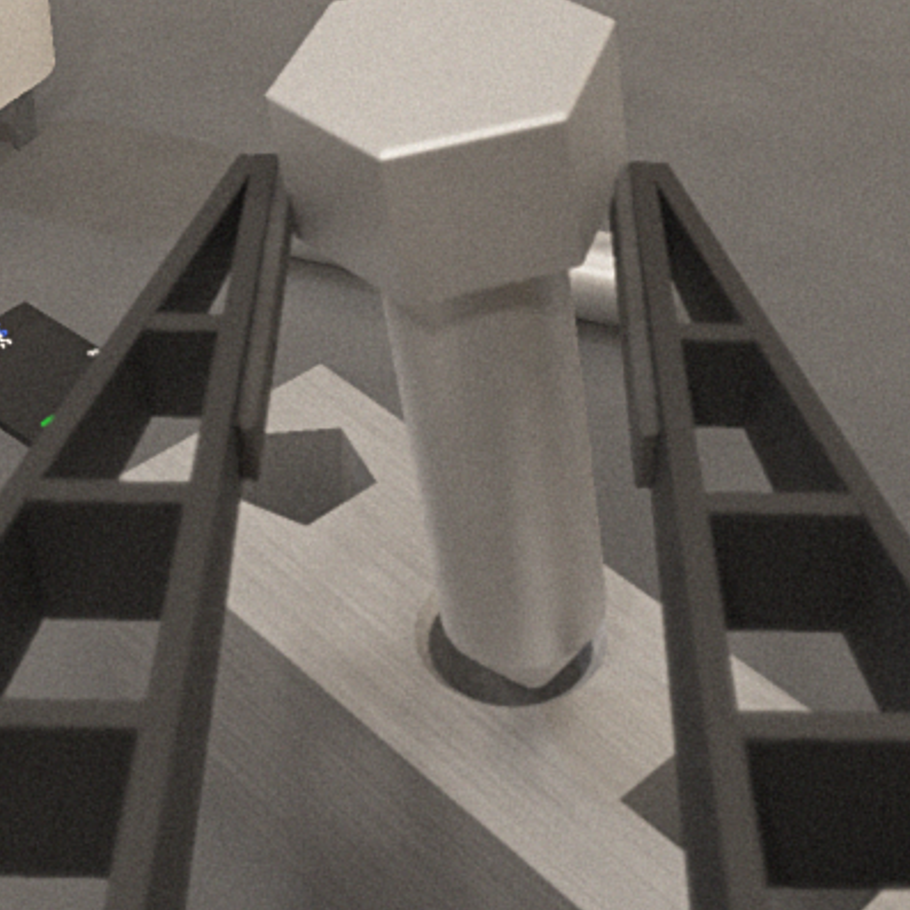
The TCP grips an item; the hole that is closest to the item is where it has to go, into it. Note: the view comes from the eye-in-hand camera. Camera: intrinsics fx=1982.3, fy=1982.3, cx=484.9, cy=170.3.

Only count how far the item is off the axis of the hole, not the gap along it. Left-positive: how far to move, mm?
3.0 mm
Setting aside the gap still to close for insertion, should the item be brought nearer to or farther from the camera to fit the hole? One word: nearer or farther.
farther
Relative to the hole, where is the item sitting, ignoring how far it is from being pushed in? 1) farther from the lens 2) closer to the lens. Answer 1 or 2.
2
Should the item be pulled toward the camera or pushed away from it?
pushed
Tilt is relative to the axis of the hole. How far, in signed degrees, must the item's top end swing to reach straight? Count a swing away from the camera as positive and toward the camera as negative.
+2°
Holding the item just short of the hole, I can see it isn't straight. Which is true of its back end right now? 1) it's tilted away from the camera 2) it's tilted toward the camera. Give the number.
2
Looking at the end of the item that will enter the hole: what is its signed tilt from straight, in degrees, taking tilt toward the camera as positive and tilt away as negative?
-2°
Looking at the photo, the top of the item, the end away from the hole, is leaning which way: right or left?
left
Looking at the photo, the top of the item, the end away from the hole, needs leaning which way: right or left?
right
